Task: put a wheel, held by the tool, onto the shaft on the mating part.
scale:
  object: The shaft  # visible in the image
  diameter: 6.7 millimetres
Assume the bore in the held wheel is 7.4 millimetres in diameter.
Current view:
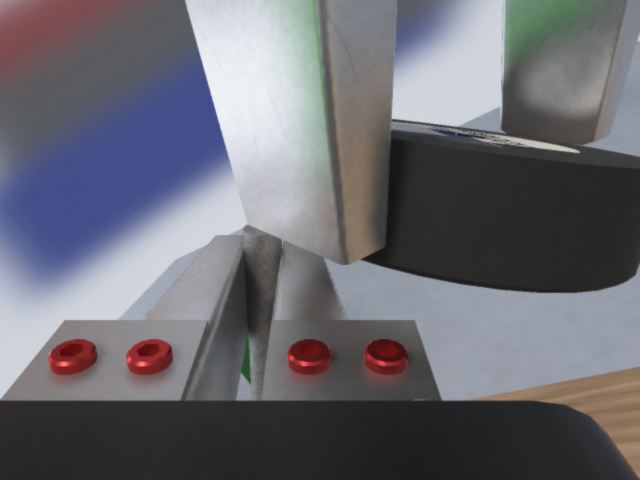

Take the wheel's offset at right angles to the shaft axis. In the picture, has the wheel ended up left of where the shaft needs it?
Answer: No
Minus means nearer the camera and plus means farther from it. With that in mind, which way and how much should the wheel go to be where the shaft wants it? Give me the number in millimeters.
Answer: +7.9 mm
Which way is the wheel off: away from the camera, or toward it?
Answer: toward
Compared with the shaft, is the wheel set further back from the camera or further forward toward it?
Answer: Further forward
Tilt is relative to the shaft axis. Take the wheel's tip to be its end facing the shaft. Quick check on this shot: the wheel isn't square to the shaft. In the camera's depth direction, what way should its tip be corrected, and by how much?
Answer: Away from the camera, 5.5°
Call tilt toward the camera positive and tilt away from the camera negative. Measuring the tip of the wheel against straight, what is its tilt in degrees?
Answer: +5.5°
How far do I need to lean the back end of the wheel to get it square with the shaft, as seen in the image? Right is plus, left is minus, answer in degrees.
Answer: -6.4°
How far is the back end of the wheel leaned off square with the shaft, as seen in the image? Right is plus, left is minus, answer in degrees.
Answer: 6.4°
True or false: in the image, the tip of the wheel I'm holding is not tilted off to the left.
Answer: False
